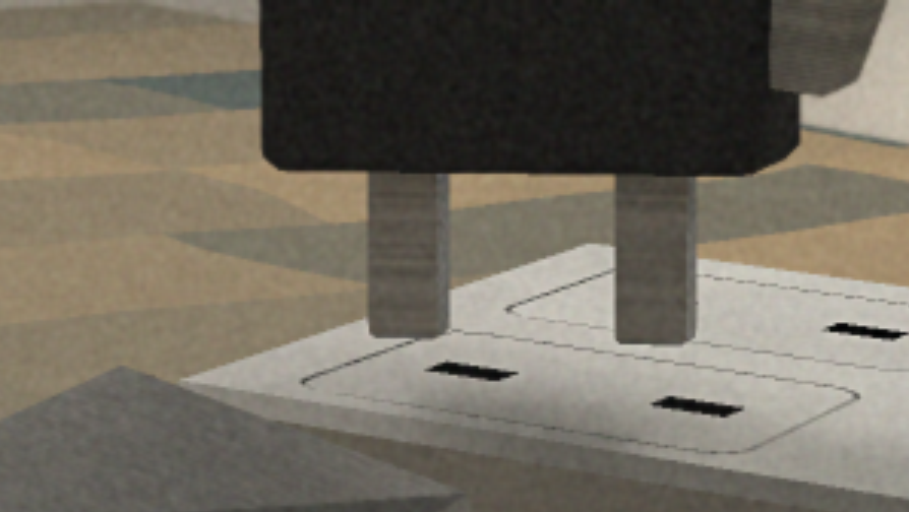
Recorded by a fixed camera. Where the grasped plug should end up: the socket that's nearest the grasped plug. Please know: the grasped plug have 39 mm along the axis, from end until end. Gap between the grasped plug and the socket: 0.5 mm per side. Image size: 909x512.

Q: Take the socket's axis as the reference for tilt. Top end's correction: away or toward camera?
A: toward

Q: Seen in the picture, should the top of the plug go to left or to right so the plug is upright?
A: right

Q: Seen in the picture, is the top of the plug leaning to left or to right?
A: left

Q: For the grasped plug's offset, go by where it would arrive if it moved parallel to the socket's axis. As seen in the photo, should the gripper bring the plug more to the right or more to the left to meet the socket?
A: It should bring it more to the right.

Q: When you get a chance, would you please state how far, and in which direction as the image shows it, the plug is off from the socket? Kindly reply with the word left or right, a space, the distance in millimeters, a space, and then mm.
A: left 4.9 mm

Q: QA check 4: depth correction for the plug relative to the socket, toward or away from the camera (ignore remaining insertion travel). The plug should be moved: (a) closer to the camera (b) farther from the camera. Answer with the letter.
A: b

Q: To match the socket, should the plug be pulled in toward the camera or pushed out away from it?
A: Pushed out
